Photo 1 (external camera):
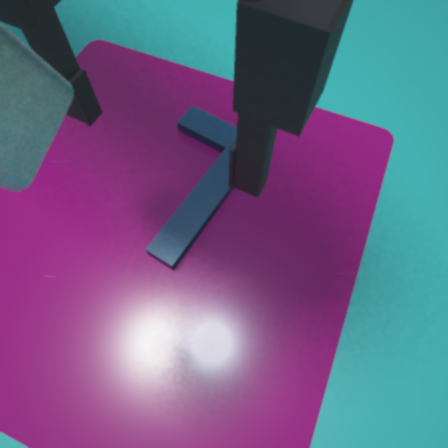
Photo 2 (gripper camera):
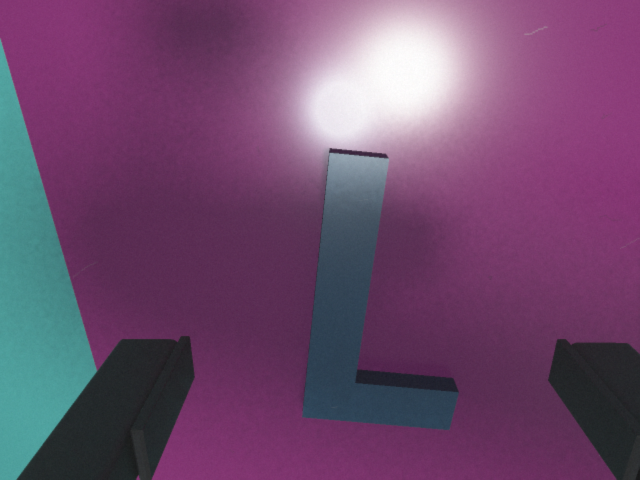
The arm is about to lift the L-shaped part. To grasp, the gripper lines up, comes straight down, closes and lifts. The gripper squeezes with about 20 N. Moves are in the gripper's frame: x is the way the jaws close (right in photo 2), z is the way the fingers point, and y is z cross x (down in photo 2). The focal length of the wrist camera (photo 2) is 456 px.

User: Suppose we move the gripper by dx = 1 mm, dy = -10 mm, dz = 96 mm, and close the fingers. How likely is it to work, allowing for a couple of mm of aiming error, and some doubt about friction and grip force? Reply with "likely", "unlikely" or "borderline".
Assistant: likely
